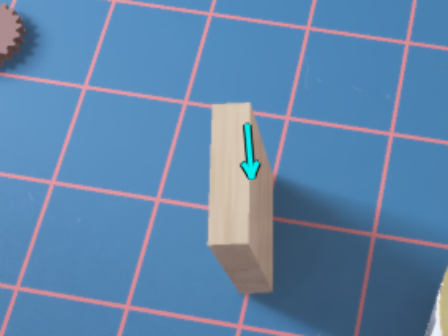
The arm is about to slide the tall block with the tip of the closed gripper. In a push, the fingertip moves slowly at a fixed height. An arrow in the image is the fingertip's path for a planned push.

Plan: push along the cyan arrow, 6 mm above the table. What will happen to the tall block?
It slides along with almost no turn.
